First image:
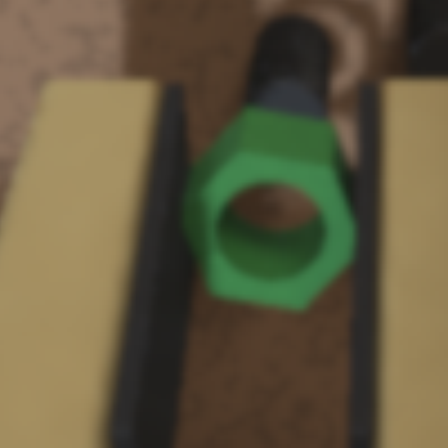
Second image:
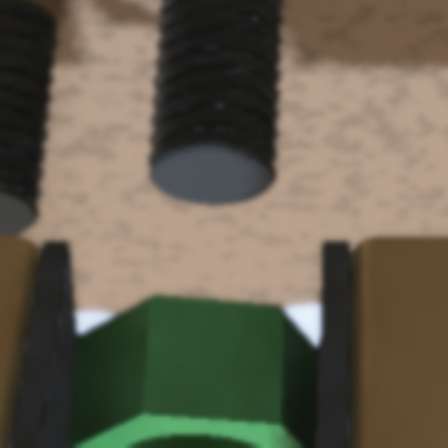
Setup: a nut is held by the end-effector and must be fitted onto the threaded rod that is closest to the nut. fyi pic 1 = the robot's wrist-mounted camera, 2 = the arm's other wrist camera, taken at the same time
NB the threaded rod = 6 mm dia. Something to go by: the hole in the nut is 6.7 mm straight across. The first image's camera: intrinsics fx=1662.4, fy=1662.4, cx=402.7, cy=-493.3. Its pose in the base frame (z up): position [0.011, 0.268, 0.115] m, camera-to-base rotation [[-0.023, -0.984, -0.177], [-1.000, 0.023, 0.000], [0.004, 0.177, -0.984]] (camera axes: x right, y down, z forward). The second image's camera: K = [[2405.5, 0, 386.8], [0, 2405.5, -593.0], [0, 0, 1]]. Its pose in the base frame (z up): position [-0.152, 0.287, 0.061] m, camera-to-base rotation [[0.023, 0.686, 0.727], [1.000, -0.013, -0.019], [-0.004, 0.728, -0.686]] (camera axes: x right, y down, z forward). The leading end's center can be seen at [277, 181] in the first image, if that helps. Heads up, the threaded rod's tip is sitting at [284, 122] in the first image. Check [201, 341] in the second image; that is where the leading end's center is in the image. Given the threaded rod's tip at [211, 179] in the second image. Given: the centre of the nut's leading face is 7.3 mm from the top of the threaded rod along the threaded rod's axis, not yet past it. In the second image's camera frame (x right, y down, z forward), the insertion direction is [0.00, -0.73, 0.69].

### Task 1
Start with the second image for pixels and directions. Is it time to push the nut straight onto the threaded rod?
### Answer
Yes. It's lined up and straight, so slide it straight on.
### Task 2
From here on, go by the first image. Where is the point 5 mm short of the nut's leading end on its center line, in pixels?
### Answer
[270, 230]
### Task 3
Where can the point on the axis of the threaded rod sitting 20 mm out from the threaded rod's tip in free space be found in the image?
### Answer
[260, 317]
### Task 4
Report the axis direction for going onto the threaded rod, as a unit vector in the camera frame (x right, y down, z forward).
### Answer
[0.00, -0.18, 0.98]
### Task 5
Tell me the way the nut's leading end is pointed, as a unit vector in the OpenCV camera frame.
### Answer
[0.00, -0.18, 0.98]
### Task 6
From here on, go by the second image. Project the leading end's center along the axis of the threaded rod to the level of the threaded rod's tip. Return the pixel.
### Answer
[211, 181]
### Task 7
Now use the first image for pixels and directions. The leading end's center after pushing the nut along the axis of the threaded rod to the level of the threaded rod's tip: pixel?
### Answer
[284, 119]
